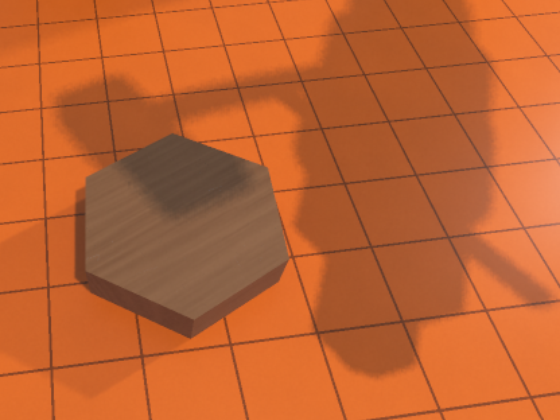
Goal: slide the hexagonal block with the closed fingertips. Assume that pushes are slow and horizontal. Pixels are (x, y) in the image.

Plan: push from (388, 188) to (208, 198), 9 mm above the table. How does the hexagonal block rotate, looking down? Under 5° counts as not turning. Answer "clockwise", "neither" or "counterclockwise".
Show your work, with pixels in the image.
In the image, it goes mostly left.
The center of mass is at (181, 228).
The push's line passes above the center of mass.
Pushing left, above the center of mass, turns it counterclockwise.
Answer: counterclockwise
